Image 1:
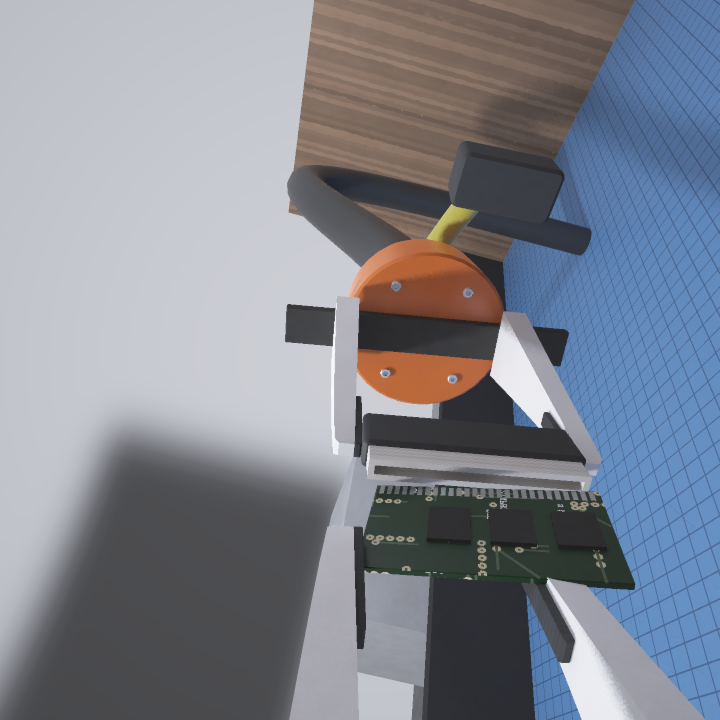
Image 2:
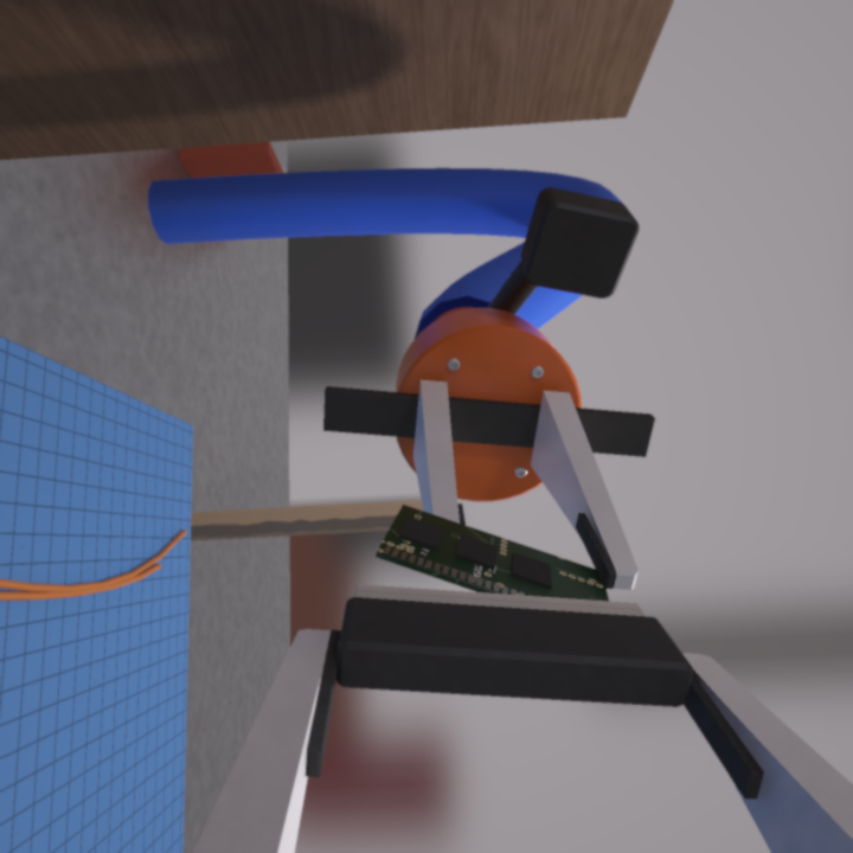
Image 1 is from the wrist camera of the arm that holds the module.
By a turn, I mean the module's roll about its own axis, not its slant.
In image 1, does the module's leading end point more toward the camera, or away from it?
away
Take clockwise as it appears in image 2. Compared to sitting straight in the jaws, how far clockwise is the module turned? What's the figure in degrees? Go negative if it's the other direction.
+11
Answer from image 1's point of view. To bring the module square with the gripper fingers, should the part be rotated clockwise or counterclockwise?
clockwise
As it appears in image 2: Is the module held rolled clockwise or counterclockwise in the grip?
clockwise
